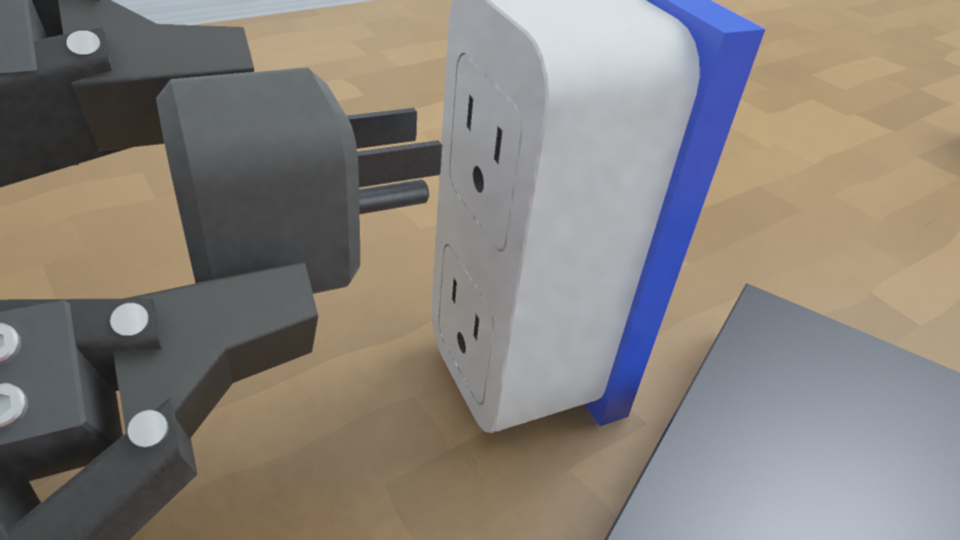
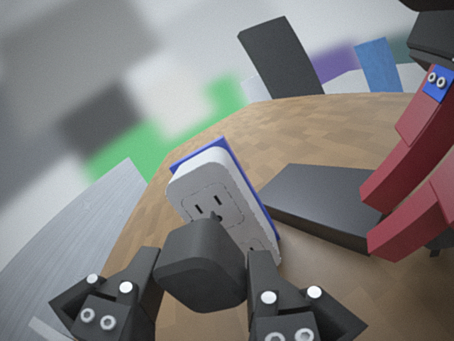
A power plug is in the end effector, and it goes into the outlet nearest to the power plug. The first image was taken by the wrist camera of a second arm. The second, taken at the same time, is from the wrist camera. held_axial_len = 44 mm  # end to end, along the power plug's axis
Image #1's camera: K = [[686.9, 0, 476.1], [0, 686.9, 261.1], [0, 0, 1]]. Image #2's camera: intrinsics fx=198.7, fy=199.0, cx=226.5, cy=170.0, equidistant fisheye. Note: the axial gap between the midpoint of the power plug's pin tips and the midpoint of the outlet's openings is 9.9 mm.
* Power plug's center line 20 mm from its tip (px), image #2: [206, 252]
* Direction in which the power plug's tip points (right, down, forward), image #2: [0.02, -0.38, 0.92]

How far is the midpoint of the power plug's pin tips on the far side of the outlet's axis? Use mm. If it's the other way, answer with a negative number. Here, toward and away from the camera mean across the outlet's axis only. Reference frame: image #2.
3.1
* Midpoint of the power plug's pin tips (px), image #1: [427, 164]
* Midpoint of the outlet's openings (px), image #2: [212, 211]
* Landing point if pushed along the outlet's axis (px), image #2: [211, 215]
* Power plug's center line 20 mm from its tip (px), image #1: [321, 180]
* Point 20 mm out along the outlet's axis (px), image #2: [209, 234]
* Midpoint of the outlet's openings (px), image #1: [480, 152]
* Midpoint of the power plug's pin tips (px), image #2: [210, 226]
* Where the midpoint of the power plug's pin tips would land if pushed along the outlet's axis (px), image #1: [475, 157]
